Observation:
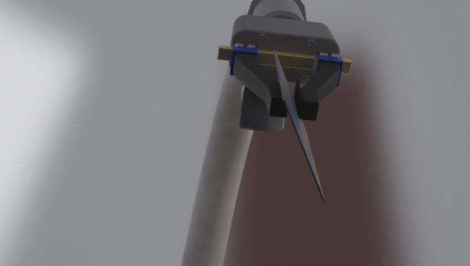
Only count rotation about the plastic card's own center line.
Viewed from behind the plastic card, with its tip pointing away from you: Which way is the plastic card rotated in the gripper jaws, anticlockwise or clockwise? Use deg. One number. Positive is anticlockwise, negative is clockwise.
-28.3
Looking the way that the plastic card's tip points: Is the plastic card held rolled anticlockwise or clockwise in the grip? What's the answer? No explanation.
Clockwise
